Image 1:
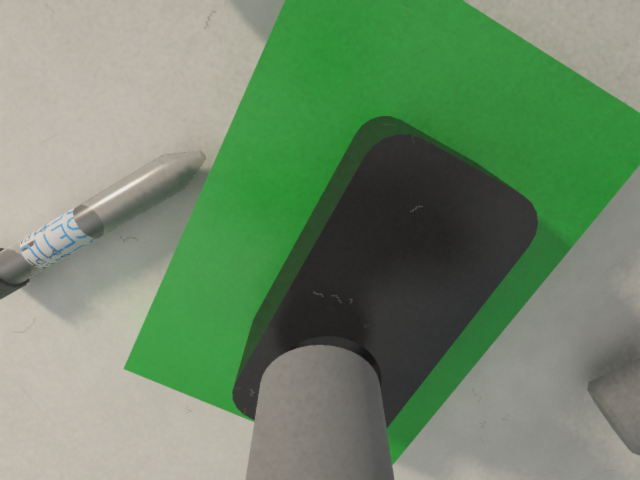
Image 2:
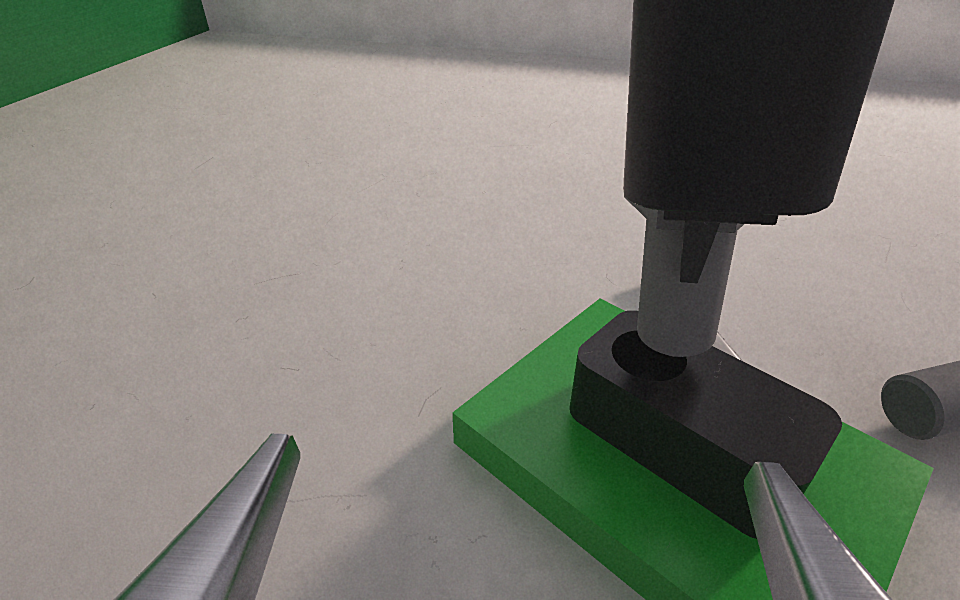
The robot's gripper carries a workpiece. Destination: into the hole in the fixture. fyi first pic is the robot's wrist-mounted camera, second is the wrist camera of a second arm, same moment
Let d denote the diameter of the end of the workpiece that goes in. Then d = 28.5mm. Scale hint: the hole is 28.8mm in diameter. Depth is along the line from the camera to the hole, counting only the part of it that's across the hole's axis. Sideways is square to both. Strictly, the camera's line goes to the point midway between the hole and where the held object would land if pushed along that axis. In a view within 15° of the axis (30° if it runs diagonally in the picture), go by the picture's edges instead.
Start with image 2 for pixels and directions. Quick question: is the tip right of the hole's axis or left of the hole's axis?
right
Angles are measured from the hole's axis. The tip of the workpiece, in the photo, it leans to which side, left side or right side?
right
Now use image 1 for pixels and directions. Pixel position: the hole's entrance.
(328, 380)
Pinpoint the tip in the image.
(319, 384)
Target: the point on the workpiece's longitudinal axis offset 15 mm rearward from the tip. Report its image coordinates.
(319, 438)
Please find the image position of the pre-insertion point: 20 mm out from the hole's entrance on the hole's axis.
(328, 440)
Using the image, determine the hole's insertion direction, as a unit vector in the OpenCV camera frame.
[0.02, -0.38, 0.92]
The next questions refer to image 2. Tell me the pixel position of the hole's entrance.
(648, 354)
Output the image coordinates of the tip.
(675, 334)
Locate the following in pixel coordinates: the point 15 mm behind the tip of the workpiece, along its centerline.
(679, 303)
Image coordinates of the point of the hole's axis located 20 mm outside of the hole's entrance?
(658, 315)
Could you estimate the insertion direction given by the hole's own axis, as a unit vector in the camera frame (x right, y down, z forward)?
[0.00, 0.79, 0.62]
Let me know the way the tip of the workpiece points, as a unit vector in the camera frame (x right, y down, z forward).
[0.10, 0.79, 0.60]
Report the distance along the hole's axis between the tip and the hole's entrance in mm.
10.5 mm
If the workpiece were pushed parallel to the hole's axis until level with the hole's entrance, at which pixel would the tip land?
(669, 354)
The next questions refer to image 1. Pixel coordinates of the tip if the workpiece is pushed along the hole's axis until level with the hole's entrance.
(320, 357)
